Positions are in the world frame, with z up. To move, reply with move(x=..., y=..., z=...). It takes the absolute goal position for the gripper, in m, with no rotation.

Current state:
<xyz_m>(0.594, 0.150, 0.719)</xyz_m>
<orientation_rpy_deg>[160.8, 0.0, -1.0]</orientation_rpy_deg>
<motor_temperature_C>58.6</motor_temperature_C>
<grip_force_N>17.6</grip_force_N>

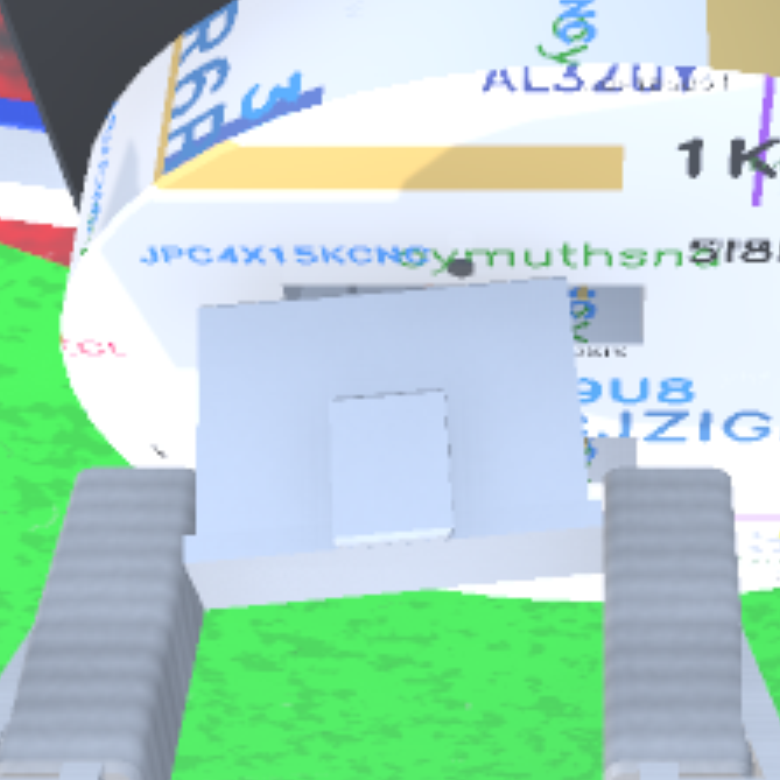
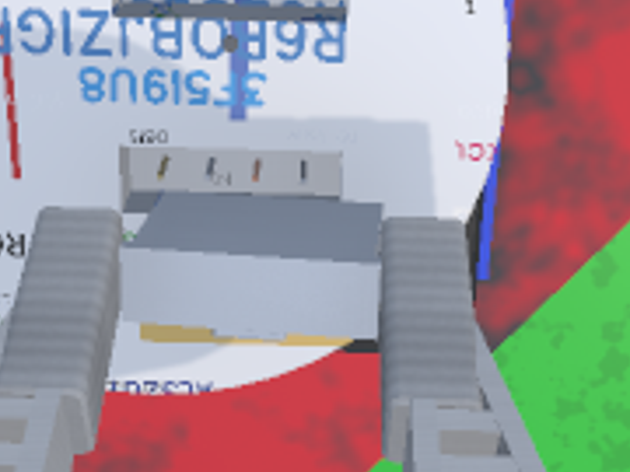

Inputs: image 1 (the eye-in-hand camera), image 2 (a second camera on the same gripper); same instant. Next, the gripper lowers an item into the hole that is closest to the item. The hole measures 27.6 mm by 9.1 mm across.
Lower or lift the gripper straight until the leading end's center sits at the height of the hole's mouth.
move(x=0.594, y=0.150, z=0.716)
